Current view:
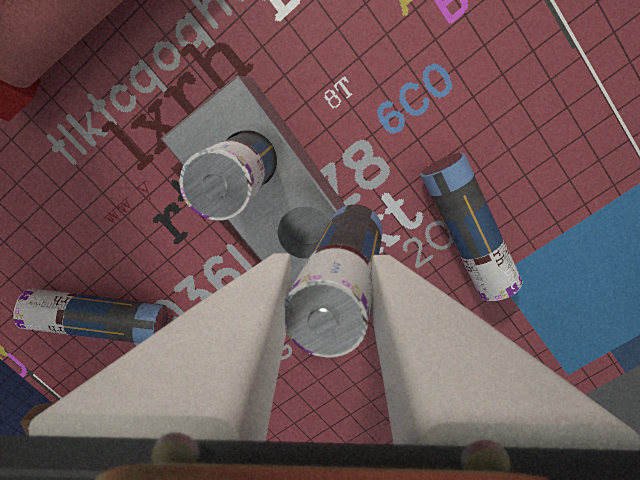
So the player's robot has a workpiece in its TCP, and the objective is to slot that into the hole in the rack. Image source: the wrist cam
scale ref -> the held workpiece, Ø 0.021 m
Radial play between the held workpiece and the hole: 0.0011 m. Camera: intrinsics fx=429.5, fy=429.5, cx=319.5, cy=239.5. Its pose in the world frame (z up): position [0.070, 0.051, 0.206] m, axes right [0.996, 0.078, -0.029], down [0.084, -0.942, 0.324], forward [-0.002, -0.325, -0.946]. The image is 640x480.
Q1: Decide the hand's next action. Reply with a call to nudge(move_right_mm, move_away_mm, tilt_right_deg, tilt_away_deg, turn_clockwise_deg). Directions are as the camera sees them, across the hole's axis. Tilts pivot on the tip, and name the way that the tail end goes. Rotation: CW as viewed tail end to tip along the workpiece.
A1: nudge(-20.5, 6.0, 9, -1, 0)

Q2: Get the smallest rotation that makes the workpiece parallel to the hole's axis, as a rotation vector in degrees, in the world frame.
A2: [-1, 9, 0]

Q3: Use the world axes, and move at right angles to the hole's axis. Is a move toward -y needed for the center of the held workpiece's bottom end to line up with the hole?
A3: yes

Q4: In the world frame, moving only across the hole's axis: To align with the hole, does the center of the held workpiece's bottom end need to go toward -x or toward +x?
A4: -x

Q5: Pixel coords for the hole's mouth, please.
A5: (304, 233)

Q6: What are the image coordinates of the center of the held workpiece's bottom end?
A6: (355, 230)

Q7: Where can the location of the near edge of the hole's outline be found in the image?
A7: (305, 206)

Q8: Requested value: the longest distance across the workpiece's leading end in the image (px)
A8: 54

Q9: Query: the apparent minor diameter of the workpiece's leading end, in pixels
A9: 51

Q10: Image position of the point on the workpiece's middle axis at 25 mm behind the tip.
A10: (347, 253)

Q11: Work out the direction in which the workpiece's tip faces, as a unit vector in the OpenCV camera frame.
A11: [0.19, -0.33, 0.93]

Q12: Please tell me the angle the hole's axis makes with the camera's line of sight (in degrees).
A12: 18.4

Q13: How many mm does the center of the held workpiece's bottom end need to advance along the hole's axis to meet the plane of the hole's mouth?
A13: 12.6 mm

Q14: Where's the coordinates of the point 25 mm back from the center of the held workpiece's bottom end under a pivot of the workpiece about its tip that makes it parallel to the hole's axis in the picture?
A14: (359, 252)

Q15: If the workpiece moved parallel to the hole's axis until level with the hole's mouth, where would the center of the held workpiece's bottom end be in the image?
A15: (354, 221)

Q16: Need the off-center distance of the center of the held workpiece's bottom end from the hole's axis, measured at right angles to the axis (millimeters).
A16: 21.3
